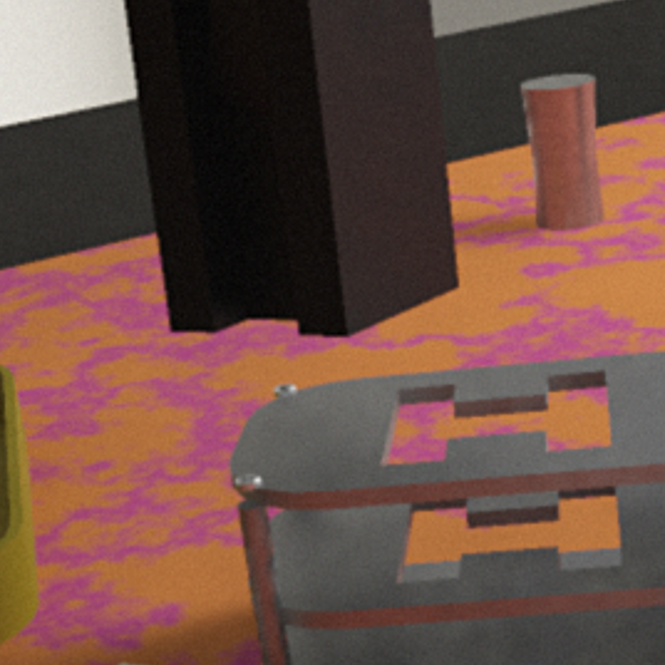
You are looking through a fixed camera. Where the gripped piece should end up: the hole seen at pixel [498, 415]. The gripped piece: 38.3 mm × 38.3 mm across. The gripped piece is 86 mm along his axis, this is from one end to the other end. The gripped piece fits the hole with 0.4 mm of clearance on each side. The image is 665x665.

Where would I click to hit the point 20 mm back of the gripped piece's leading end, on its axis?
(304, 201)

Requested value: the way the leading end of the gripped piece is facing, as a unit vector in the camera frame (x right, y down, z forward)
[0.11, 0.96, 0.26]

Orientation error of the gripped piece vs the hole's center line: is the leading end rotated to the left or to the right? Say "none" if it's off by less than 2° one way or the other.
none

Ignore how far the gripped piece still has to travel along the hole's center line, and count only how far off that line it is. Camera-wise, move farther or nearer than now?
Nearer

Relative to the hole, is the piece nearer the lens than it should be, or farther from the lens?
Farther

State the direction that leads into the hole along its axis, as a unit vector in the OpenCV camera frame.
[0.12, 0.93, 0.33]

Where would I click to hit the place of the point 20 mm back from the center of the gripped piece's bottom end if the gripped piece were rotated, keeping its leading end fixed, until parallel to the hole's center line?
(302, 202)

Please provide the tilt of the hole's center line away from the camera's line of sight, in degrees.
70.1

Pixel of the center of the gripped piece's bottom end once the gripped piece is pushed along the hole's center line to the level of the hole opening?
(331, 408)

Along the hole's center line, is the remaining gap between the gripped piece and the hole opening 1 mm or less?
no

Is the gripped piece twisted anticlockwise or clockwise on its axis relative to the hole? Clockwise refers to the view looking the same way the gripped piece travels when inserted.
clockwise

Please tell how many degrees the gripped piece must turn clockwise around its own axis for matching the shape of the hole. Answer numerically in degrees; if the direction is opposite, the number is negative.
-26.5

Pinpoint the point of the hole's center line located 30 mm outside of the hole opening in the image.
(480, 253)

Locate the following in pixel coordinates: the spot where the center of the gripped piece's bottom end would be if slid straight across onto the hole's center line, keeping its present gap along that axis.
(487, 312)

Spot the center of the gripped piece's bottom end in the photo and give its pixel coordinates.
(317, 309)

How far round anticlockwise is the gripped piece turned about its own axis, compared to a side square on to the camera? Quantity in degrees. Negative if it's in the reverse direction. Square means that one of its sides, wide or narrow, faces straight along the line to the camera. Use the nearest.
-35.2

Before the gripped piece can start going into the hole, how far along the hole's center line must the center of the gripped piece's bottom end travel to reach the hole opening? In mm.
19.3 mm

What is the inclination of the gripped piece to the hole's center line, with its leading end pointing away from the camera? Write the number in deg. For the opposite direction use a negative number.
-4.5

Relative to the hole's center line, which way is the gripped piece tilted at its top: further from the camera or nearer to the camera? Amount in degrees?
4.5° further

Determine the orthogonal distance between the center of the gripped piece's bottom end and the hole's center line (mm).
33.7
